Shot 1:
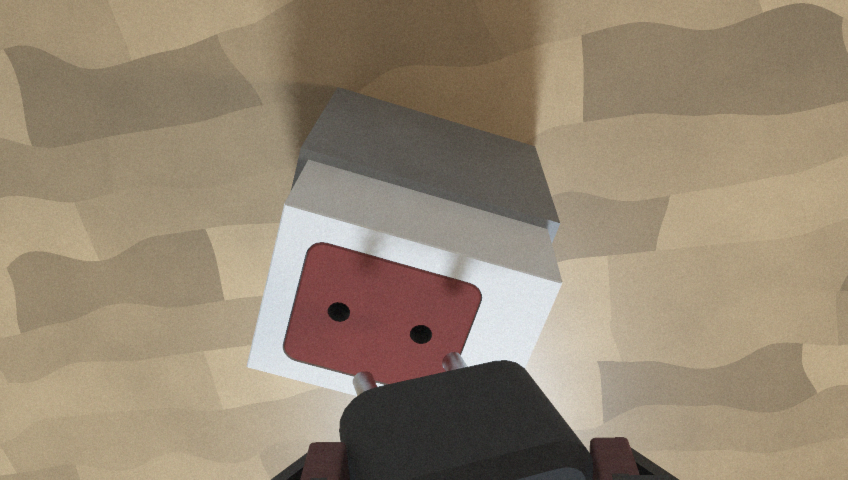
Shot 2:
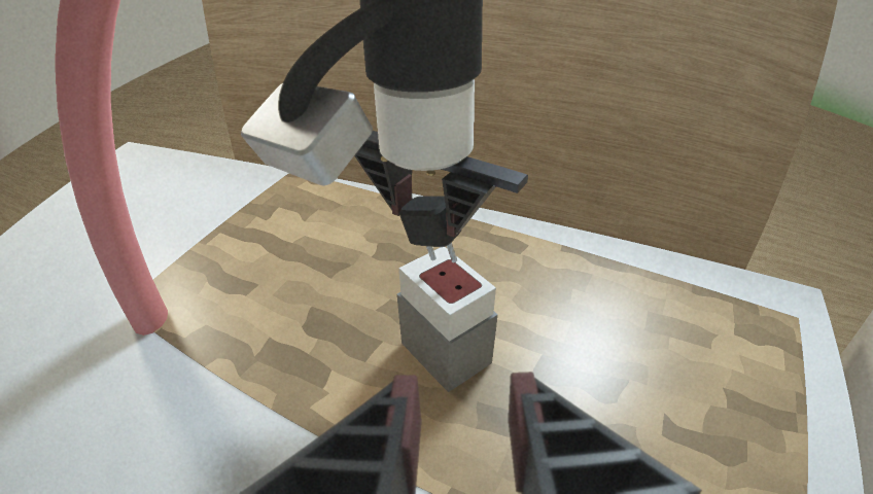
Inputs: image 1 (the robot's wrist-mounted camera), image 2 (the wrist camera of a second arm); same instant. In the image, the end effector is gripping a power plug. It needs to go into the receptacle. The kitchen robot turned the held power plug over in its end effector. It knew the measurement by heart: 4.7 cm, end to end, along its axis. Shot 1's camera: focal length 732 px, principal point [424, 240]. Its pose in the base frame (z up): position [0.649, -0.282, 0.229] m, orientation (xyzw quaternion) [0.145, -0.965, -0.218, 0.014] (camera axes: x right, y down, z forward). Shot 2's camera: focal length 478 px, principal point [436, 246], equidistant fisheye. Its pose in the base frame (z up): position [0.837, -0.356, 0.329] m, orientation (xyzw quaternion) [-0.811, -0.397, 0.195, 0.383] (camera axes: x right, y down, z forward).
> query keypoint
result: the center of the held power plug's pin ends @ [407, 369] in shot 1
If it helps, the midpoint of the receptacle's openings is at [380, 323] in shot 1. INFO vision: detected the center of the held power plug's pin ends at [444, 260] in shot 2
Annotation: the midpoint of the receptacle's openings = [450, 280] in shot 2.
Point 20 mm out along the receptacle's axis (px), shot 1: [370, 376]
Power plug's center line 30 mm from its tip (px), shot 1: [455, 464]
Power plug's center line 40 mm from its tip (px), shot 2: [427, 212]
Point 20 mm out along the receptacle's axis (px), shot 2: [450, 259]
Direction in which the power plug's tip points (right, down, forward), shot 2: [0.29, 0.84, 0.46]
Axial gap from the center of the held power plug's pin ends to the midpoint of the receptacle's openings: 14.4 mm
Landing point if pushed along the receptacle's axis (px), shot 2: [444, 275]
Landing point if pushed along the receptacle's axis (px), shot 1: [411, 331]
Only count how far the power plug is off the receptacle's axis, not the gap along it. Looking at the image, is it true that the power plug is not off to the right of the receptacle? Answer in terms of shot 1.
No
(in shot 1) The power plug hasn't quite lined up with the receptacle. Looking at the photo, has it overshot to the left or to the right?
It has overshot to the right.
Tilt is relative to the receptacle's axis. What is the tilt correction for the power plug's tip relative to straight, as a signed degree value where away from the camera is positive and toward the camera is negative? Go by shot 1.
-4°
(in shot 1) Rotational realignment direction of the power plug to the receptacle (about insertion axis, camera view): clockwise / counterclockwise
clockwise
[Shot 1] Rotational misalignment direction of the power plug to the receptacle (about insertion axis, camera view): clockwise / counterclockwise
counterclockwise
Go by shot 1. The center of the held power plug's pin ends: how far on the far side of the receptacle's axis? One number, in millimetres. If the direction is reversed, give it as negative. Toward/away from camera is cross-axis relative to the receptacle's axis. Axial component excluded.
1.1
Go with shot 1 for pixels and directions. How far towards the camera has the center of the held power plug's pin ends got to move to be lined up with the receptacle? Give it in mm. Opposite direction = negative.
1.1
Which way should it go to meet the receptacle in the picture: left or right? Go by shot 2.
Right
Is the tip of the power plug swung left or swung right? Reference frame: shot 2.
It's swung right.
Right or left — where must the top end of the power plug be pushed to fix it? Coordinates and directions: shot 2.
It must be pushed to the right.
